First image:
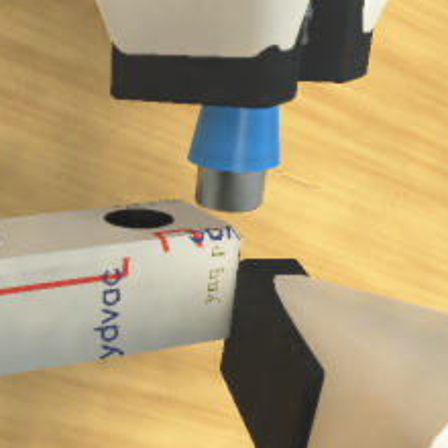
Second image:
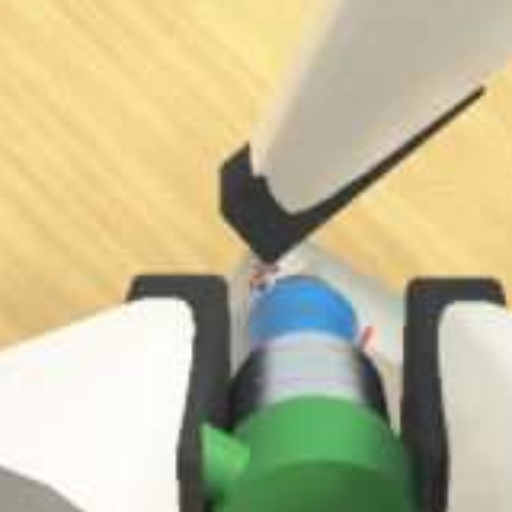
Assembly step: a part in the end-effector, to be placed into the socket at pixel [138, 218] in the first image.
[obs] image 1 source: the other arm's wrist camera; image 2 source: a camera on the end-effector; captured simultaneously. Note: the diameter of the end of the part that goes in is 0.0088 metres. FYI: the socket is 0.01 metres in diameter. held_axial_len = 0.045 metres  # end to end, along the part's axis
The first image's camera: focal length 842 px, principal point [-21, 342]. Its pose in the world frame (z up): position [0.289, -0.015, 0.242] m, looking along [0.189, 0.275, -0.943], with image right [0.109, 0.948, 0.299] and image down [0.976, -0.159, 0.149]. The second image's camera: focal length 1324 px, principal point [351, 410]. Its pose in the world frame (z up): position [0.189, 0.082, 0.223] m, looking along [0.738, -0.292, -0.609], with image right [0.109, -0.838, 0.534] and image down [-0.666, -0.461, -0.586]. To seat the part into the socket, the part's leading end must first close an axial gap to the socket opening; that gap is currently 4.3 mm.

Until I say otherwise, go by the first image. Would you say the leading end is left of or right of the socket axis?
Right

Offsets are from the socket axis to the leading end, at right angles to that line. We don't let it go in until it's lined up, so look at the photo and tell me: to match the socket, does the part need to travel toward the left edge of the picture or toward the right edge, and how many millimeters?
Toward the left edge, 11.9 mm

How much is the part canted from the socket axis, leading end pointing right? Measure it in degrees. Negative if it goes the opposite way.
-1

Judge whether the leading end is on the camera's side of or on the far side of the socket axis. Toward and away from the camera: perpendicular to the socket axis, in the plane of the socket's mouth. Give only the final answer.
Camera's side

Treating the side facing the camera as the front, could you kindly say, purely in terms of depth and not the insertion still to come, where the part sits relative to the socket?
In front of it
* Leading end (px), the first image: [228, 202]
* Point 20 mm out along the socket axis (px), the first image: [146, 74]
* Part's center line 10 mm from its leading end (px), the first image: [237, 127]
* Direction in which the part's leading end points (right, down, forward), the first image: [0.02, 0.88, 0.47]
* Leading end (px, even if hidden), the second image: [300, 311]
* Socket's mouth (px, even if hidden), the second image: [306, 400]
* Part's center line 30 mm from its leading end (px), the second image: [310, 453]
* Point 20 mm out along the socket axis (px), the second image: [307, 499]
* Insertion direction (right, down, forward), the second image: [-0.03, -0.49, 0.87]
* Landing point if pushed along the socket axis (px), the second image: [300, 294]
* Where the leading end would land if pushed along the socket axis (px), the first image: [224, 232]

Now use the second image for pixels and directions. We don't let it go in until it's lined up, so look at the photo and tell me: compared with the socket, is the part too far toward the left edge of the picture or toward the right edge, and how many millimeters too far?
Toward the left edge, 0.7 mm

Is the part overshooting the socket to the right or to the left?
left
